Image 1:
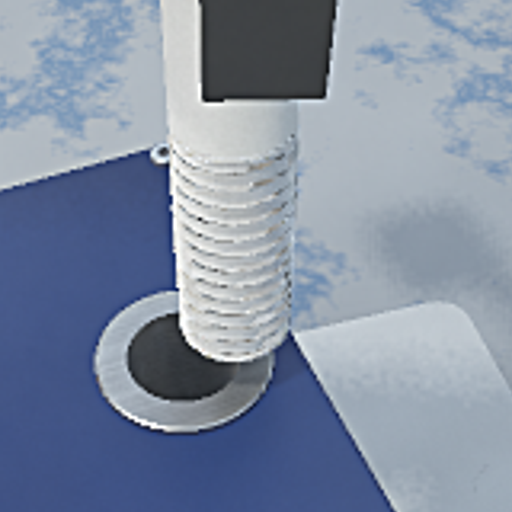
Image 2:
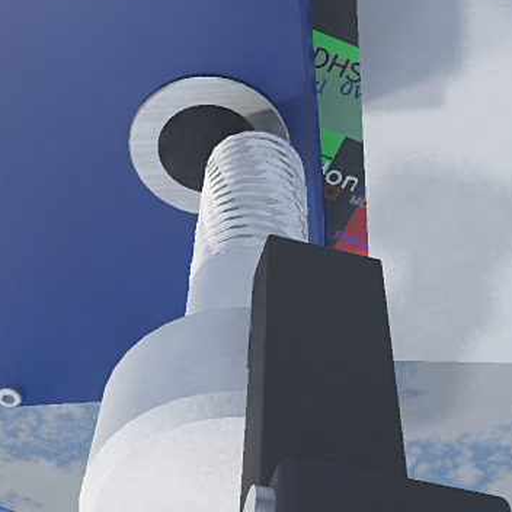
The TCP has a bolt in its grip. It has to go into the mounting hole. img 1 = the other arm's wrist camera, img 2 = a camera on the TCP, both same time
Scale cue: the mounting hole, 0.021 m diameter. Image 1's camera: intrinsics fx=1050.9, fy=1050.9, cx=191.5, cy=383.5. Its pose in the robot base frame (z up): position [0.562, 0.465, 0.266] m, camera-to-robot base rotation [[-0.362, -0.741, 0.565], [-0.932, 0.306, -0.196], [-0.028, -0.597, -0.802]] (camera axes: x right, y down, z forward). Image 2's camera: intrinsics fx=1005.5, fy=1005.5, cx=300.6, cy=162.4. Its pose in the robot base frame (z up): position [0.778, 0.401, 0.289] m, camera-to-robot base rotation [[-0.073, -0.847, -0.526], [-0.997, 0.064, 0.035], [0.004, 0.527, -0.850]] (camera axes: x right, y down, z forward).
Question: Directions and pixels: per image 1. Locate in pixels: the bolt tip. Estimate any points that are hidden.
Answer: (235, 323)

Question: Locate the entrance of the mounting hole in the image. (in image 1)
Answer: (183, 355)

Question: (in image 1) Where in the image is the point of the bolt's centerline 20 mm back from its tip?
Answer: (234, 237)

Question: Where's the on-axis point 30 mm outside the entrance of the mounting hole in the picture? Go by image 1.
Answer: (177, 239)

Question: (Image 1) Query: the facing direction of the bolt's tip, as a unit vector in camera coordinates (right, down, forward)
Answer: [0.04, 0.66, 0.75]

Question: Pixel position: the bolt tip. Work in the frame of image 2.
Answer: (255, 174)

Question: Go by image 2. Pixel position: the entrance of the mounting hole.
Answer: (209, 149)

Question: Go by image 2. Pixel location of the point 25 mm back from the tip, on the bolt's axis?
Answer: (252, 240)

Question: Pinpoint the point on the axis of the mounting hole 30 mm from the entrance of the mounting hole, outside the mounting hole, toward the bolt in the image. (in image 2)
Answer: (196, 237)

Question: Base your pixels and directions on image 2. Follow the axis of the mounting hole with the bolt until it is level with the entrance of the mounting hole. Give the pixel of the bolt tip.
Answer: (256, 155)

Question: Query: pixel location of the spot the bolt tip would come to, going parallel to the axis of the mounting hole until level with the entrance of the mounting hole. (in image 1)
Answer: (235, 348)

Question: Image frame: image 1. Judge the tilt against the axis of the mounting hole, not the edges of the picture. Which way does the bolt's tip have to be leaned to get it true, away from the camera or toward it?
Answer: Away

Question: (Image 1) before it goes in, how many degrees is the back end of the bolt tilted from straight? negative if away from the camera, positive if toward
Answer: -5°

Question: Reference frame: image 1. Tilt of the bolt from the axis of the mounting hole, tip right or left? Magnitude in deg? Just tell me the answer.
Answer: 0°

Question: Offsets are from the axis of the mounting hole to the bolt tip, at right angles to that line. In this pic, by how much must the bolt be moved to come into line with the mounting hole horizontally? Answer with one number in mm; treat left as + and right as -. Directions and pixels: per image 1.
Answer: +9.5 mm

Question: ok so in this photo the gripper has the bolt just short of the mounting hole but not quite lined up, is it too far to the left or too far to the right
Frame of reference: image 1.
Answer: too far to the right

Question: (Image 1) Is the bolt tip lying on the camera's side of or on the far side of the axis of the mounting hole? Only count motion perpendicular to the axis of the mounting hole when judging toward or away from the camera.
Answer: far side

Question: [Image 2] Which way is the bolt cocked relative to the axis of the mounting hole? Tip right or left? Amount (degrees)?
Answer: 0°

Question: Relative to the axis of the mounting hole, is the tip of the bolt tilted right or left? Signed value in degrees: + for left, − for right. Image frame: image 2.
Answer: 0
